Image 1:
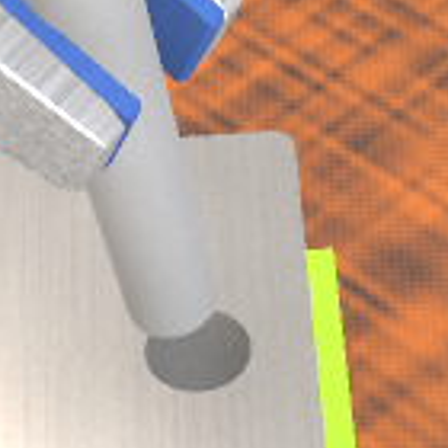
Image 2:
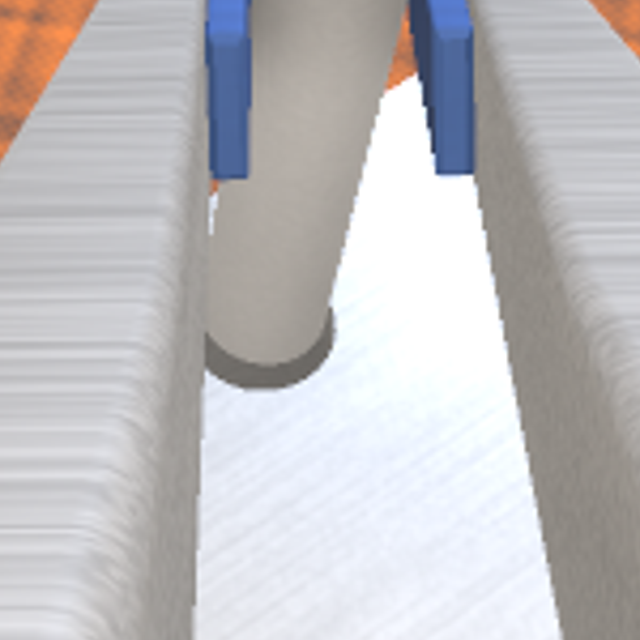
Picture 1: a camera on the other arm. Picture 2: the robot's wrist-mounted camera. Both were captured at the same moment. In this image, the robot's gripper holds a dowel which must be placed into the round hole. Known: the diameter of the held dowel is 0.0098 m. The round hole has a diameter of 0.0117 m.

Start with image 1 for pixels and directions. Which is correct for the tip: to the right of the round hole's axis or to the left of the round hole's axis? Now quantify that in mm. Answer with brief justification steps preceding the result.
Tip at [172, 299], round hole at [198, 349]
Gap along the axis ≈ 6.6 mm
Pushed straight in, it lands at [176, 340]
Its miss has a component of 20.7 px to the left
Scale that way ≈ 9.21 px/mm
Offset = 20.7 / 9.21 = 2.2 mm
Final answer: Left, 2.2 mm
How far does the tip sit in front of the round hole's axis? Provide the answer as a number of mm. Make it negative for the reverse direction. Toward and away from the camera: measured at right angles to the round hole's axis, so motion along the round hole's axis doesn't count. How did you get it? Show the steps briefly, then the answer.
Image 1: tip at [172, 299], round hole at [198, 349]
Image 2: tip at [262, 307], round hole at [262, 326]
Let g be the gap along the axis, d the offset away from image 1's camera, and s the offset to the right in image 1
s ≈ -2.3 mm
In image 1 it looks 5.4 mm out along the axis: 0.65 g + 0.76 d + 0.01 s = 5.4
In image 2 it looks 1.4 mm out along the axis: 0.56 g - 0.48 d + 0.68 s = 1.4
Solving: g = 6.6 mm, d = 1.5 mm
Final answer: -1.5
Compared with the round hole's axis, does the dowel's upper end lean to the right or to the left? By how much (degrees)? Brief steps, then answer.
Tip at [172, 299]
30 mm back along its center line: [112, 96]
If it were straight, that would be at [150, 69]
The difference has a component of 40.3 px to the left
At about 11.22 px/mm, that's 40.3 / 11.22 = 3.6 mm
Its upper end leans asin(3.6 / 30) = 7° that way, so its tip points to the right
Final answer: Left, 7 deg
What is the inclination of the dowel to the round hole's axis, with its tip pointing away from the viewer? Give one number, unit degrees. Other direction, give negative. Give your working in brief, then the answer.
Tip at [172, 299]
30 mm back along its center line: [112, 96]
If it were straight, that would be at [150, 69]
The difference has a component of 20.7 px toward the viewer
At about 7.71 px/mm, that's 20.7 / 7.71 = 2.7 mm
Its upper end leans asin(2.7 / 30) = 5° that way, so its tip points away from the viewer
Final answer: 5
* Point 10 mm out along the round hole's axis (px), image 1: [193, 285]
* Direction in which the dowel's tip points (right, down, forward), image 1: [0.15, 0.41, 0.90]
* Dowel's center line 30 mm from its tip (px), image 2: [314, 64]
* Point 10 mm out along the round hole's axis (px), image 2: [258, 251]
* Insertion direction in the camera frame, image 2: [0.07, 0.74, 0.67]
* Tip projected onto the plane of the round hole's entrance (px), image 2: [264, 356]
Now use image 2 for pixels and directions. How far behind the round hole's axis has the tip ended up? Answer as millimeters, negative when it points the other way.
-2.7
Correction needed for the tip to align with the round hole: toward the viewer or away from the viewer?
Away
